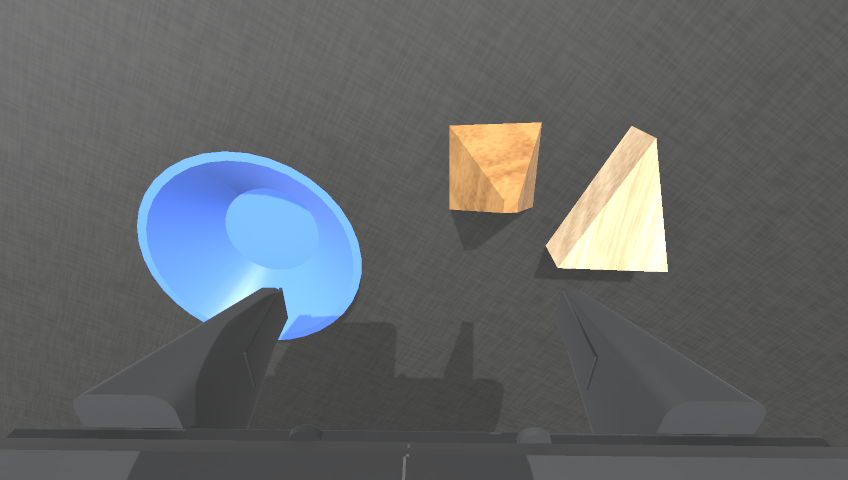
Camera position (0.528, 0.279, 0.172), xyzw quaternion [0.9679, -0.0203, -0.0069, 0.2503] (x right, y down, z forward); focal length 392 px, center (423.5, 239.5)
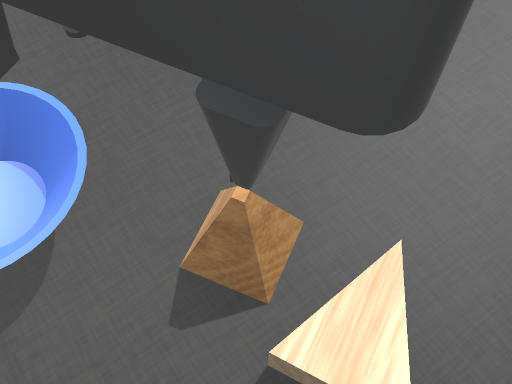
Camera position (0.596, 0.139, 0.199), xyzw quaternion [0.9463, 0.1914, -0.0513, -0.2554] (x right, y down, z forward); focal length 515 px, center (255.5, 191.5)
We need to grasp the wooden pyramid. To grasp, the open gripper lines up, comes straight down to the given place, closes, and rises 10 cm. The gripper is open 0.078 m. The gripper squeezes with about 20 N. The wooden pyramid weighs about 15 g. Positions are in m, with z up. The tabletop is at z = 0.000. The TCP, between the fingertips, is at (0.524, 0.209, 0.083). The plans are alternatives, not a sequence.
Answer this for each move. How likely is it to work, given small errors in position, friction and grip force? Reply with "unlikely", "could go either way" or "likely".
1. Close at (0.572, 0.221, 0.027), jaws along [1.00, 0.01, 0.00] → likely
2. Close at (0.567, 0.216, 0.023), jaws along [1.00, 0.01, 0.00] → likely
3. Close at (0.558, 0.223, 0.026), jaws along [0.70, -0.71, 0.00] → could go either way
